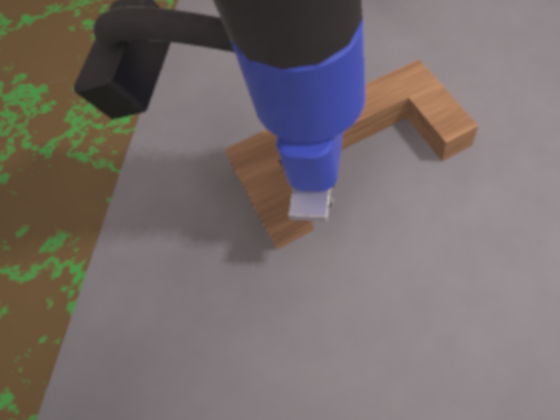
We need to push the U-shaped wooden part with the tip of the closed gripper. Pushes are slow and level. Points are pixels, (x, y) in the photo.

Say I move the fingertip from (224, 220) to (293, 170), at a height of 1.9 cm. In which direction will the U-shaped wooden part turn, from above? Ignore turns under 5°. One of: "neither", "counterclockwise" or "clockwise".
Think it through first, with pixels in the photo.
In the photo, it goes mostly right.
The center of mass is at (346, 137). Projected to the push's height, it's at (346, 132).
The push's line passes through the center of mass.
Pushing right, through the center of mass, slides it with almost no turn.
Answer: neither
